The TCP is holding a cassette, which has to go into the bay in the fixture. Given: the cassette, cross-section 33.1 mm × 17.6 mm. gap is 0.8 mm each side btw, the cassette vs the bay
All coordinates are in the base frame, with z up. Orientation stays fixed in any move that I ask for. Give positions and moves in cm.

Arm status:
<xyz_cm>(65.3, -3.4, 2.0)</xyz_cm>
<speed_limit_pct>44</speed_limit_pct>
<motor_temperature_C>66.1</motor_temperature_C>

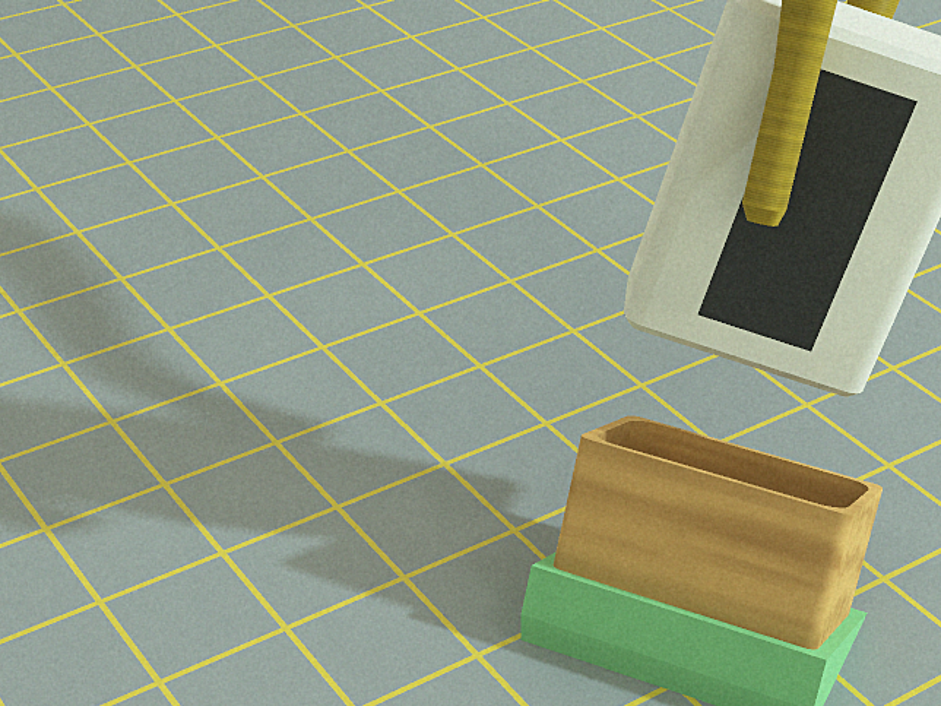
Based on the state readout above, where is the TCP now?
(65.3, -3.4, 2.0)
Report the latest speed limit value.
44%
